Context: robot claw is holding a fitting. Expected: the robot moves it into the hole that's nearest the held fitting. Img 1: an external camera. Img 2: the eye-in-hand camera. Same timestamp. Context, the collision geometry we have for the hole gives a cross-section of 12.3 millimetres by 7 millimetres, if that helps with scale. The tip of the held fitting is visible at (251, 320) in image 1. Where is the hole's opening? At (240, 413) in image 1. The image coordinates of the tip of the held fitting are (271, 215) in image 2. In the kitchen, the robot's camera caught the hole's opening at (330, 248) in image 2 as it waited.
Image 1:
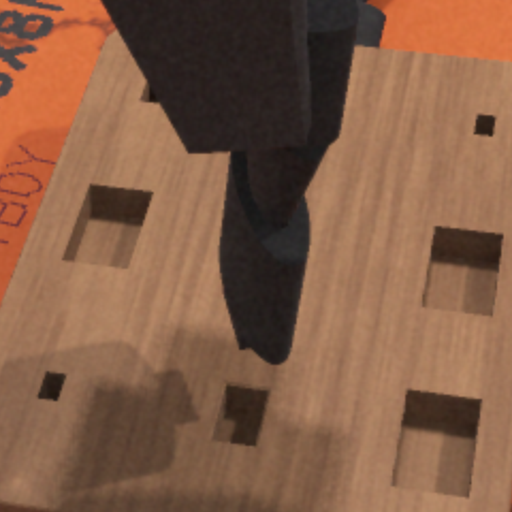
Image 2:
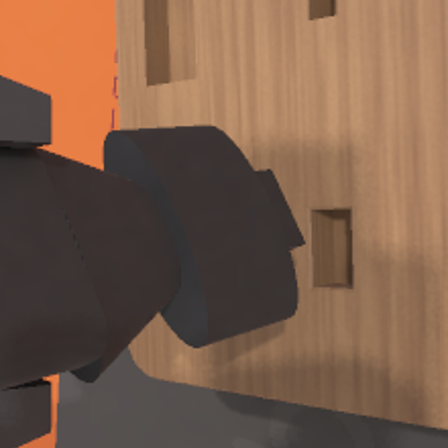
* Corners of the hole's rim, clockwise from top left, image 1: (225, 383), (268, 389), (255, 444), (211, 438)
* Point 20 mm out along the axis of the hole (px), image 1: (242, 324)
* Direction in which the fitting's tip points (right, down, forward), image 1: [-0.02, 0.61, 0.79]
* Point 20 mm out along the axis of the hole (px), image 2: (250, 257)
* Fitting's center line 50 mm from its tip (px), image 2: (30, 258)
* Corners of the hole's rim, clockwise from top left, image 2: (308, 209), (349, 209), (351, 289), (311, 286)
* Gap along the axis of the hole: 15.1 mm
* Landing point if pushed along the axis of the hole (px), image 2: (330, 210)
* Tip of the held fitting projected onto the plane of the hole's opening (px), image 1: (248, 387)
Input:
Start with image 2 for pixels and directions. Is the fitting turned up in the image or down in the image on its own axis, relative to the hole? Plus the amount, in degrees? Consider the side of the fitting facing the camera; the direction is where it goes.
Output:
Up, 23°
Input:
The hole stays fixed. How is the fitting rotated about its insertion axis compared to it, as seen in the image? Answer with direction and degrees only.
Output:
counterclockwise 23 degrees
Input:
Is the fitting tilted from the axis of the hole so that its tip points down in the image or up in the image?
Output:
Up
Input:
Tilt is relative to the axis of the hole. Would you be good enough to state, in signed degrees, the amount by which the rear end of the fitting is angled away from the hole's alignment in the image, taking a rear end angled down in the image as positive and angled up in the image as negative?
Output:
+3°
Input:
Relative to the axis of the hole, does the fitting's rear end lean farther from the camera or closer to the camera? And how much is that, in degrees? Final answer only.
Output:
Closer, 5°
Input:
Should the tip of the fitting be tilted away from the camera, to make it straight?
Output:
No
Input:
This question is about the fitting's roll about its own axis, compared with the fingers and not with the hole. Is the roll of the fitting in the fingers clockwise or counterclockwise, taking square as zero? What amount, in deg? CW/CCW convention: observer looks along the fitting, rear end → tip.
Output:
Counterclockwise, 24°
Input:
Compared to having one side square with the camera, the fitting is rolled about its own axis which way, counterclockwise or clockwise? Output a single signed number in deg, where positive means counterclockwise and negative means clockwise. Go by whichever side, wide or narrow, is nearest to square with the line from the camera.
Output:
+15
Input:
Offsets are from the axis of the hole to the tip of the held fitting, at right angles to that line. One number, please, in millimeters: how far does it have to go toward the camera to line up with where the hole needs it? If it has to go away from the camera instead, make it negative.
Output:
-0.8 mm
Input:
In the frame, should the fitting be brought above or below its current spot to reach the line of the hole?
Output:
Below
